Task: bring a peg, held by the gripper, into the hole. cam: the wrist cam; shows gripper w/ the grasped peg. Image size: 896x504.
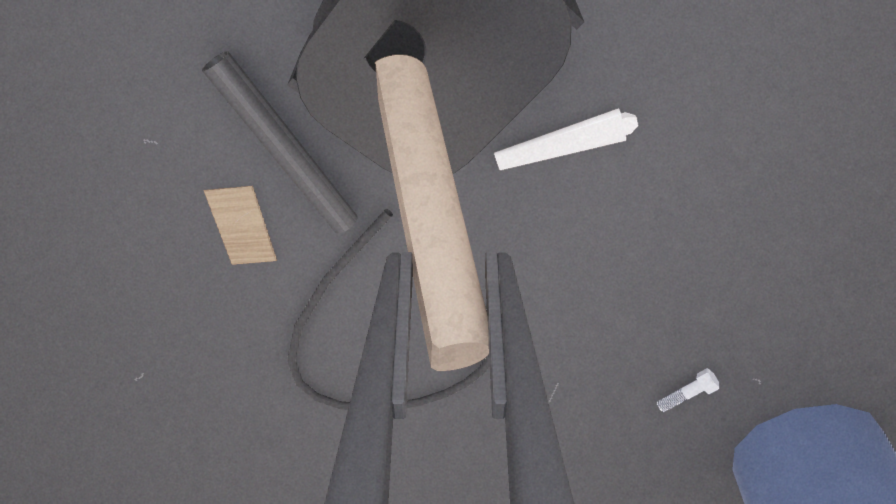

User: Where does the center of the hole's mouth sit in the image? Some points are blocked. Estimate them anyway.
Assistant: [394, 51]

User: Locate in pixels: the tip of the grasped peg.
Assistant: [394, 76]

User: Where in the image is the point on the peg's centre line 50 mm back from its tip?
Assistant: [429, 238]

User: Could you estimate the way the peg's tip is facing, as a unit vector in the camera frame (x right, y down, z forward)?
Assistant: [-0.20, -0.85, 0.49]

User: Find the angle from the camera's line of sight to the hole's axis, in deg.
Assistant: 23 degrees

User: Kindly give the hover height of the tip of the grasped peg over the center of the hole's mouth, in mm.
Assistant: 19.8 mm

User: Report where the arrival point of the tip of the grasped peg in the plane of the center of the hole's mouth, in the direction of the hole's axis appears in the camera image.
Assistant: [398, 45]

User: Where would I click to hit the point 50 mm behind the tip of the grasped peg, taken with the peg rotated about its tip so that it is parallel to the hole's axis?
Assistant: [380, 181]

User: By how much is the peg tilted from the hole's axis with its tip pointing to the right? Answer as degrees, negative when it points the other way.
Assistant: -15

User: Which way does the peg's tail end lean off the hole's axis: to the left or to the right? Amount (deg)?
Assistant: Right, 15 degrees

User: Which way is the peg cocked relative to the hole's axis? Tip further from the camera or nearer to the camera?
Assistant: Nearer

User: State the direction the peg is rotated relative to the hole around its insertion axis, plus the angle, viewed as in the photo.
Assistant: counterclockwise, 40°

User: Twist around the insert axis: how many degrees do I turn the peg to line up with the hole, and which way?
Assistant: 40°, clockwise

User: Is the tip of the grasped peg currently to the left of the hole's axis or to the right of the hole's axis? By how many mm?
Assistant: Right, 1.0 mm

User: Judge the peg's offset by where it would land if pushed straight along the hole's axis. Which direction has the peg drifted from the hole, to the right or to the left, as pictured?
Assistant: It has drifted to the right.

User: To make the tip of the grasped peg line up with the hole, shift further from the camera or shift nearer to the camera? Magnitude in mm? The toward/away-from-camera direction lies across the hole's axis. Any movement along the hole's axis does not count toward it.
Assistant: Further, 2.0 mm

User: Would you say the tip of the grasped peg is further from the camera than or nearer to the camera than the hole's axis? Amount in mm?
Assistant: Nearer, 2.0 mm
